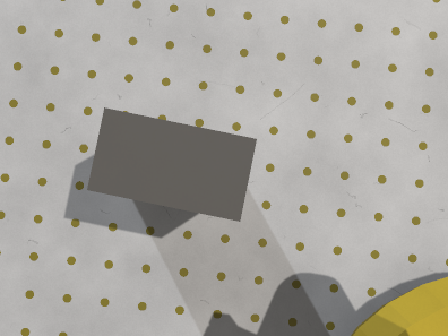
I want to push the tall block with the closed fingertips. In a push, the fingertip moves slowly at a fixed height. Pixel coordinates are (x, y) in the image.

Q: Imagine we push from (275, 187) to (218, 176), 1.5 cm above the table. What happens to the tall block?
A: It slides along with almost no turn.
